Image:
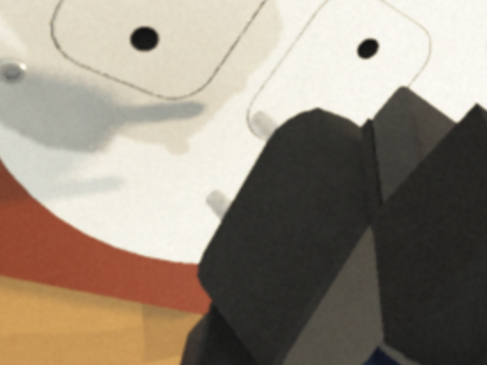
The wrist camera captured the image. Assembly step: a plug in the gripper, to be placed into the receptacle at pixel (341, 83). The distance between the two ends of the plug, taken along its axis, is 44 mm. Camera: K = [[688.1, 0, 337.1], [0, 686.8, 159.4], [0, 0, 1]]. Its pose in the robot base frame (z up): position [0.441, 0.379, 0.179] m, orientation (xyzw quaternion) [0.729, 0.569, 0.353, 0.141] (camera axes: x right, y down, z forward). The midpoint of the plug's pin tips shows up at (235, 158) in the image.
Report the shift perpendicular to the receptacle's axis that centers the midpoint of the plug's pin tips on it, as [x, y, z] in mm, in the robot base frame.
[-4.6, 26.4, 0.0]

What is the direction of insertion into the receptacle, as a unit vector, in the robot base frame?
[0.00, 0.00, -1.00]

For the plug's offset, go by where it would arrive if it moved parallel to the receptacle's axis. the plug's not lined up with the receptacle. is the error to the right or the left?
to the left

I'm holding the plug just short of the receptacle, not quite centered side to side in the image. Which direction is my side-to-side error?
Leftward.
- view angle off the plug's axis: 45 deg
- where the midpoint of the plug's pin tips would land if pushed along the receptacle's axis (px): (227, 137)
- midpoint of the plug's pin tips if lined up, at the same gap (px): (353, 102)

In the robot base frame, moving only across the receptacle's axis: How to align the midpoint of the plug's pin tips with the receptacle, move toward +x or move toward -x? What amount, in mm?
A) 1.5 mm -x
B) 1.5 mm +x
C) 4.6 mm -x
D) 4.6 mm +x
C

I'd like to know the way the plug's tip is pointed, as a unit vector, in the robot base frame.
[-0.02, -0.26, -0.96]

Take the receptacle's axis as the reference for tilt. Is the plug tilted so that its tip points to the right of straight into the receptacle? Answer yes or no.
no

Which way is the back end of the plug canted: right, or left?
It's canted right.

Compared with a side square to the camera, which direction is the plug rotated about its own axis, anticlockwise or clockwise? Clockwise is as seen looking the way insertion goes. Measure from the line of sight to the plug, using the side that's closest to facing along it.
anticlockwise
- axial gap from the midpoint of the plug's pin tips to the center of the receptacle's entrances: 7.2 mm
